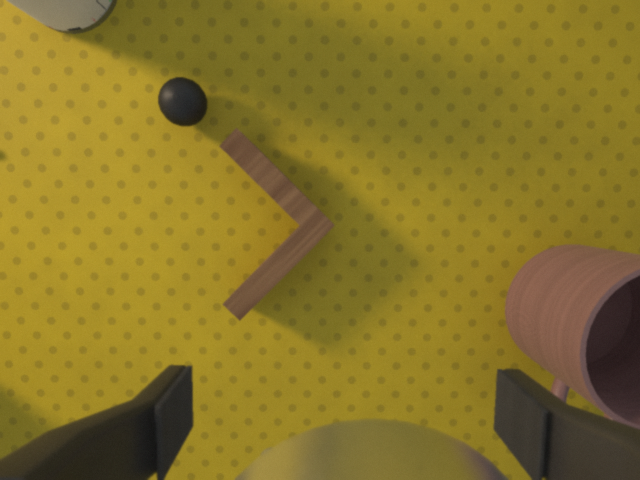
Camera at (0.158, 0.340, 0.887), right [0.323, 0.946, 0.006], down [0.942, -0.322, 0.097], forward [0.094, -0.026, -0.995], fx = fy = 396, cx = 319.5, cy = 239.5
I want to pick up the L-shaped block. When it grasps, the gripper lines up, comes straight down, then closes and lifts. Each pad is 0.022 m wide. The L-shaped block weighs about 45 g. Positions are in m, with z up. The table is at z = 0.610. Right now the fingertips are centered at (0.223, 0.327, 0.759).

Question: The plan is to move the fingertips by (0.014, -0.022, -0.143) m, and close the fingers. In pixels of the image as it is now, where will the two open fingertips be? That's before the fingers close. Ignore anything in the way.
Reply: (234, 324) and (379, 326)

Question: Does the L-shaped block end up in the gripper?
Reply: No.
